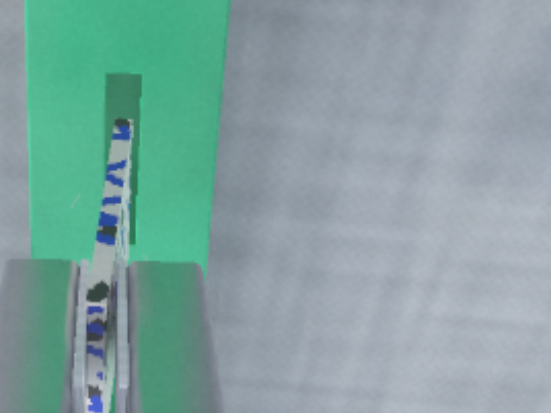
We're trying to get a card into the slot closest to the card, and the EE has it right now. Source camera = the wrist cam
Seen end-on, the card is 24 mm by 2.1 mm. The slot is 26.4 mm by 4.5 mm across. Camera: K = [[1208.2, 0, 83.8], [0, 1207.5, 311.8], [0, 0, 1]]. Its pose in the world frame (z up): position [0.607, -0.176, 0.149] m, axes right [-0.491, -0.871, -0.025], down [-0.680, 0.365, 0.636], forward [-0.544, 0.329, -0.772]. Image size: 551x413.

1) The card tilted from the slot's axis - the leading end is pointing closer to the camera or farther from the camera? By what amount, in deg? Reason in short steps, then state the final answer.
If it were straight, the card would be seen about 34° from end-on
It's seen about 39° from end-on
Its rear end leans 39 - 34 = 5° farther from the camera, so its leading end points closer to the camera
So: 5° closer

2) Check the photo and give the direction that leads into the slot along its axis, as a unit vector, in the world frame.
[0.00, 0.00, -1.00]

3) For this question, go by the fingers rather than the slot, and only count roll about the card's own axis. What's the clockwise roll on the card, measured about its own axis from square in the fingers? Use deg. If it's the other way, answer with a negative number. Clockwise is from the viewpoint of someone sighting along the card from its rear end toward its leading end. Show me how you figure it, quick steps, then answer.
Across its leading end, its midline runs from (113, 196) to (130, 197)
Square in the fingers, that would run from (113, 196) to (130, 197)
So it's rolled about 0°
So: 0

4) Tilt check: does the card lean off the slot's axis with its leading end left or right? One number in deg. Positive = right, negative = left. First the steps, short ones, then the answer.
Leading end at (121, 196)
30 mm back along its center line: (96, 371)
If it were straight, that would be at (121, 355)
The difference has a component of 24.8 px left
At about 9.34 px/mm, that's 24.8 / 9.34 = 2.7 mm
Its rear end leans asin(2.7 / 30) = 5° that way, so its leading end points right
So: +5

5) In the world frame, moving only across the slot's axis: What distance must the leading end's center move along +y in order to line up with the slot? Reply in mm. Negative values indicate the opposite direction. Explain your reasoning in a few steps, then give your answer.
Move right ≈ 0.0 mm, along [-0.48, -0.88, 0.00]
Move farther from the camera ≈ 0.6 mm, along [-0.88, 0.48, 0.00]
y: 0.0 × -0.88 + 0.6 × 0.48 = 0.3 mm
So: +0.3

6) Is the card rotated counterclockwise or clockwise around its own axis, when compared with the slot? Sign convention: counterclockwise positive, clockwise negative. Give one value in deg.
0

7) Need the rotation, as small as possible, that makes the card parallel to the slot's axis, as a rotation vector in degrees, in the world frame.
[7, 2, 0]

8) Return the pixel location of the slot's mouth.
(121, 164)

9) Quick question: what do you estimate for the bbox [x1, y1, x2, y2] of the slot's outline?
[103, 73, 142, 245]

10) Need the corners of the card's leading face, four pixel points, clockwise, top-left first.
(115, 117), (133, 118), (127, 267), (111, 266)

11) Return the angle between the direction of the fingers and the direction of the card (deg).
20

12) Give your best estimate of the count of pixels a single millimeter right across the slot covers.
7.6

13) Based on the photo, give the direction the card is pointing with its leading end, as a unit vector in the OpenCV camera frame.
[0.11, -0.70, 0.71]

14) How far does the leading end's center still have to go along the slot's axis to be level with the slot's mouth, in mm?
8.4 mm

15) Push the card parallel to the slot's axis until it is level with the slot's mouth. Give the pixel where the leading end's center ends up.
(122, 160)

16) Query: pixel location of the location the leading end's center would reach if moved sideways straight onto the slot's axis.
(121, 200)
